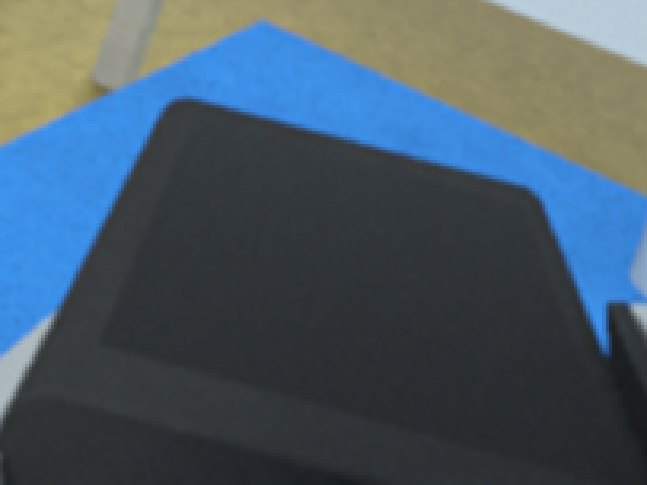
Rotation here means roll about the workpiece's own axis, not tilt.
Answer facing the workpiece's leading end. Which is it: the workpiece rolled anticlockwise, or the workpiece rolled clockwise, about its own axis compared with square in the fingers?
Anticlockwise
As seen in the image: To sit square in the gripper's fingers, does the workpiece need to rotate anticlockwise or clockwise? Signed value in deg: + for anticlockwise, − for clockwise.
+15
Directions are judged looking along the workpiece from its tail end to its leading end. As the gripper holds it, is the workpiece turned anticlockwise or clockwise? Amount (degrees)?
Clockwise, 15°
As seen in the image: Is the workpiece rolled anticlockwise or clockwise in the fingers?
Clockwise
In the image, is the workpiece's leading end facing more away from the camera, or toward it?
Away
